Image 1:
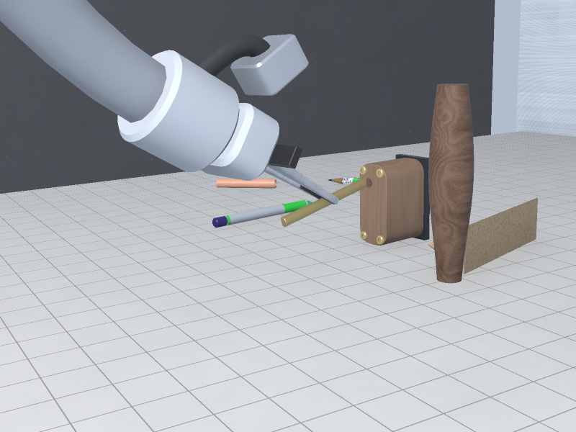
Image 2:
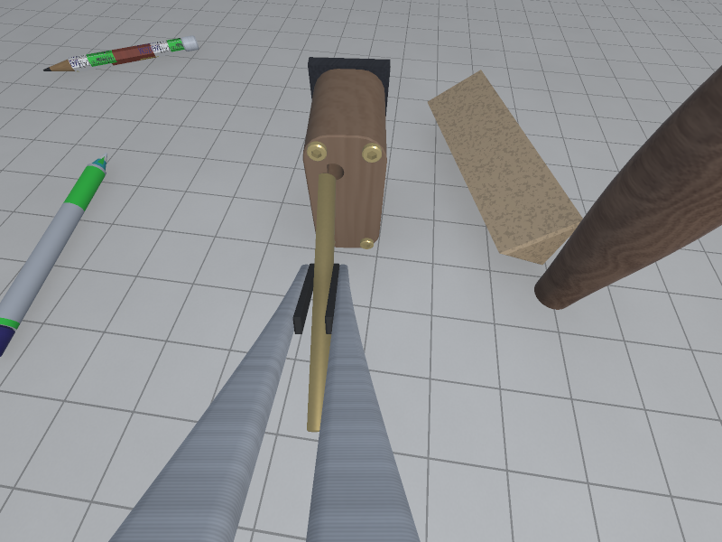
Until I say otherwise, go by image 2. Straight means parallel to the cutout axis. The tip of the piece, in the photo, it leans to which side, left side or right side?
left
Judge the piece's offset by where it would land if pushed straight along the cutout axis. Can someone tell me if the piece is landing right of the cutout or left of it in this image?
It's landing left of it.
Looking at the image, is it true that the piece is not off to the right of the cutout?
Yes
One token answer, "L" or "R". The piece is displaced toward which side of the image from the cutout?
L
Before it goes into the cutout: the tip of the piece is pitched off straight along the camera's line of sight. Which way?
Toward the lens
